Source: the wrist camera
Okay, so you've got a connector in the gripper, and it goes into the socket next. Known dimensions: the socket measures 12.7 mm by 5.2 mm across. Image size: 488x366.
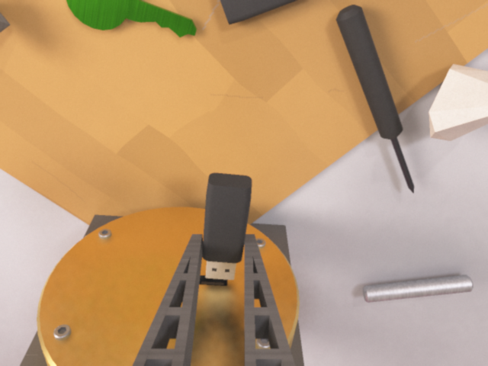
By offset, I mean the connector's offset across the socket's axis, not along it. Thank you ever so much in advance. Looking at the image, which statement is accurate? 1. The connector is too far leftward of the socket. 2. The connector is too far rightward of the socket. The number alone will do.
2
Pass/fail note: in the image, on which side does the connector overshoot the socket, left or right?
Right
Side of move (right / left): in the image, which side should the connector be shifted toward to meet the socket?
Left
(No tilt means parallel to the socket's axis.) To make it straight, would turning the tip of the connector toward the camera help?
Yes
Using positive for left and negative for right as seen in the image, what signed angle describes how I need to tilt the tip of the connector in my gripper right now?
-2°
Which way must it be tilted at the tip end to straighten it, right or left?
right
